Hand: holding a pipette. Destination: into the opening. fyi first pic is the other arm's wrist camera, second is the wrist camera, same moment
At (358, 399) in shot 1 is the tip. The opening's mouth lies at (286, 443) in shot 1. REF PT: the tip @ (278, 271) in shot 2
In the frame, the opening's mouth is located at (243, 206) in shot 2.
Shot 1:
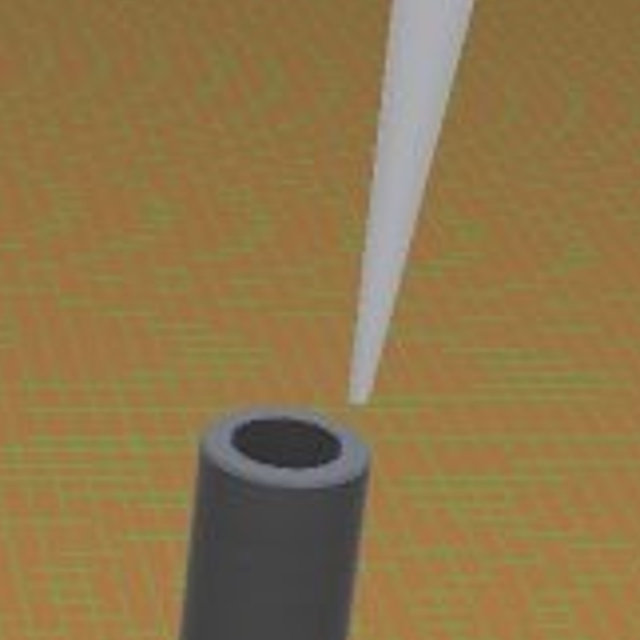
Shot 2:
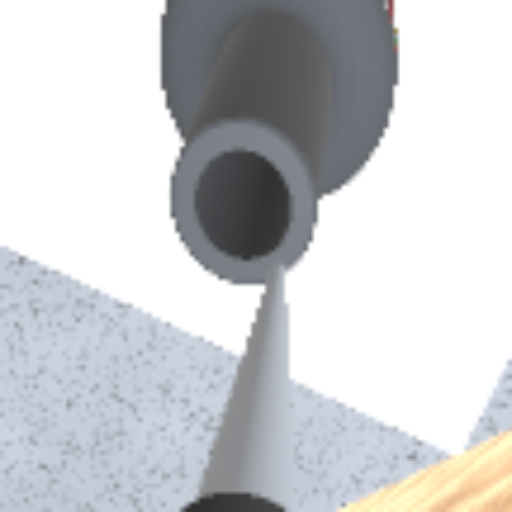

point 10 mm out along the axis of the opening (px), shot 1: (299, 336)
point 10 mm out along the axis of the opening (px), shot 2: (235, 237)
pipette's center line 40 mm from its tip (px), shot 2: (251, 473)
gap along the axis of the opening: 4.3 mm
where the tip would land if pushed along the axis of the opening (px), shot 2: (280, 257)
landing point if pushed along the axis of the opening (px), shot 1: (352, 444)

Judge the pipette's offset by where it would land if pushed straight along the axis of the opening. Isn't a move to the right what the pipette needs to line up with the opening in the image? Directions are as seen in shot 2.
No

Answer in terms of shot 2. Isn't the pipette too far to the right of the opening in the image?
Yes

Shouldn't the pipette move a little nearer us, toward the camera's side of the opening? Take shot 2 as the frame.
Yes

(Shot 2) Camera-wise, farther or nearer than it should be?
Farther

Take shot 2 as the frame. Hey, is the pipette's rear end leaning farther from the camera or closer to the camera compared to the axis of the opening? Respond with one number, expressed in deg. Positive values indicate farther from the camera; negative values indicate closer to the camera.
3

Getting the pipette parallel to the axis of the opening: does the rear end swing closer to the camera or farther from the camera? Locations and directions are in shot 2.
closer
